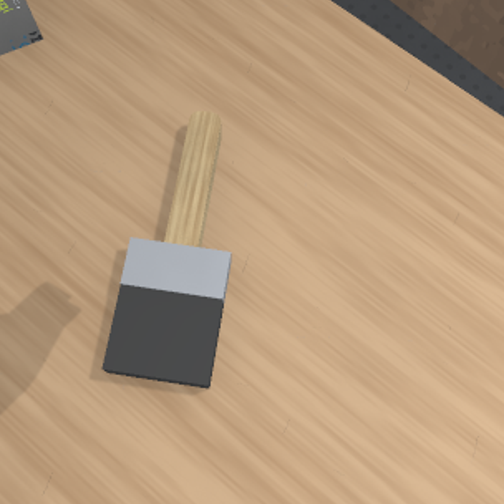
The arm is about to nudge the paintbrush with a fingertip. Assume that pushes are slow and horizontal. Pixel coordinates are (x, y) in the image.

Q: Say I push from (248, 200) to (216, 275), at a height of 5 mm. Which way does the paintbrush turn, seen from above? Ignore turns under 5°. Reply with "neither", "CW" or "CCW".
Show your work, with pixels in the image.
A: In the image, it goes mostly down.
The center of mass is at (178, 266).
The push's line passes right of the center of mass.
Pushing down, right of the center of mass, turns it clockwise.
Answer: CW
